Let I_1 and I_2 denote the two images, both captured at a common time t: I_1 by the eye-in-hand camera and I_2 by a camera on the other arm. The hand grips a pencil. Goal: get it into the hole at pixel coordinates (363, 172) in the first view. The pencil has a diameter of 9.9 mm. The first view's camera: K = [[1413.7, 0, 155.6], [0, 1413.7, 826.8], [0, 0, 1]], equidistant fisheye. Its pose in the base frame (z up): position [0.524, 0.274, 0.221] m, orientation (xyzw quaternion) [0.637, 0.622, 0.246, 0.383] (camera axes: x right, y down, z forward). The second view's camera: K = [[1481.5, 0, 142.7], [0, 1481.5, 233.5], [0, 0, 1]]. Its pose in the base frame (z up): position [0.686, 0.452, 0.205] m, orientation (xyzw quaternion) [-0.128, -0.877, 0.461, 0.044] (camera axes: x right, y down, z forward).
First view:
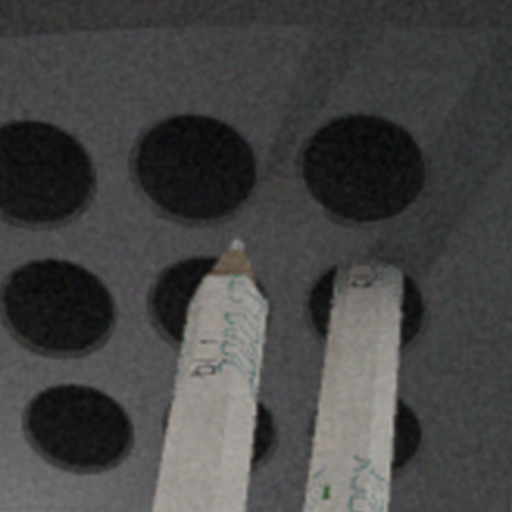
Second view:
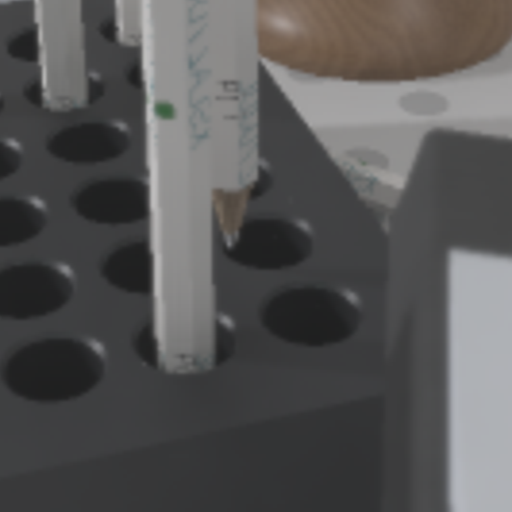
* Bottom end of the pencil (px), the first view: [237, 242]
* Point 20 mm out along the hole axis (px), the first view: [355, 242]
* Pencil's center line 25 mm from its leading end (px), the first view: [222, 345]
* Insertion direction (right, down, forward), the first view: [0.16, -0.79, 0.59]
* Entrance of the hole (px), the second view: [311, 312]
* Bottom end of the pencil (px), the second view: [231, 246]
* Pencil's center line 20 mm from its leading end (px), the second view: [229, 153]
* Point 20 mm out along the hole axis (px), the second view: [314, 216]
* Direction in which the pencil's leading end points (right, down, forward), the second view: [0.05, 0.79, 0.61]
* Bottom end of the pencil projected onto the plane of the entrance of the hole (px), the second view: [231, 266]
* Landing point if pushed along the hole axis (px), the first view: [241, 226]
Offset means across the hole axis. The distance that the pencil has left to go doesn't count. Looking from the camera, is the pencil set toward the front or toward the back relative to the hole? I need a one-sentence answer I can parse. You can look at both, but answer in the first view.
It is set toward the back.
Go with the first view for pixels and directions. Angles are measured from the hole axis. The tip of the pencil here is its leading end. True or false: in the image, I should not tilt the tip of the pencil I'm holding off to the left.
True
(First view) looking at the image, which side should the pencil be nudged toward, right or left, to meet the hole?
right
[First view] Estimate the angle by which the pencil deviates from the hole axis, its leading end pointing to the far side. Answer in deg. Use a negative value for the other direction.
-1
